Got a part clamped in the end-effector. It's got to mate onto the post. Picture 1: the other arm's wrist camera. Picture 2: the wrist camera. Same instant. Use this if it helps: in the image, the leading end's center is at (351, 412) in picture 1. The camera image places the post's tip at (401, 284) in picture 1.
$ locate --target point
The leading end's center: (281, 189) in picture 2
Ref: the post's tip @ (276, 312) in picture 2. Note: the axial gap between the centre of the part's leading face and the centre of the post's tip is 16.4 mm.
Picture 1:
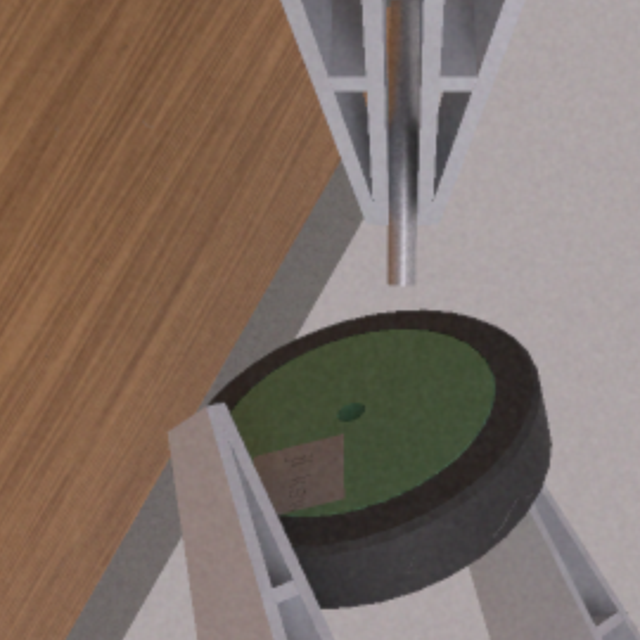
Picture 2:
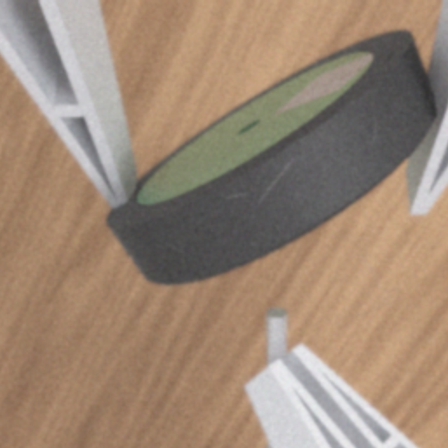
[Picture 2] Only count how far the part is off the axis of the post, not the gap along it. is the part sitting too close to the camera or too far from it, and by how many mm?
too far from the camera, 7.6 mm
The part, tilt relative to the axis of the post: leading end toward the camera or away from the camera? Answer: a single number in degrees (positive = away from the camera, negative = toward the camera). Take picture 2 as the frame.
-2.8
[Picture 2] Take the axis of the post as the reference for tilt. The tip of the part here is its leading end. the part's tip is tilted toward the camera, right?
yes
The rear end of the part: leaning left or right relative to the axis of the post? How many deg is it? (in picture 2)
left, 28.5°
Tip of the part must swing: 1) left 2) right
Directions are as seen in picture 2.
1
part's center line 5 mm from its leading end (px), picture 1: (362, 441)
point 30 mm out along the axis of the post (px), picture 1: (399, 524)
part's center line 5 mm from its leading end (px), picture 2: (264, 158)
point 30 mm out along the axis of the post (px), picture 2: (277, 101)
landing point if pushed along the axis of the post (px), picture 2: (280, 289)
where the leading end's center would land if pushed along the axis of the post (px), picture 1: (350, 281)
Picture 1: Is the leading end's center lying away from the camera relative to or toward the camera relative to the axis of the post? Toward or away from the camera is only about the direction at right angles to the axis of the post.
away
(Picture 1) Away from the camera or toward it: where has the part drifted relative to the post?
Away from it
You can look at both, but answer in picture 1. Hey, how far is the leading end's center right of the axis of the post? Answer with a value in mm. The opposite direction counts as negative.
-6.1
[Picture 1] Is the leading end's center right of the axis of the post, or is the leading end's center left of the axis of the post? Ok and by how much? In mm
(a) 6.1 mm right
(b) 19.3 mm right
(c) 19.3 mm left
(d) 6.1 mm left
d
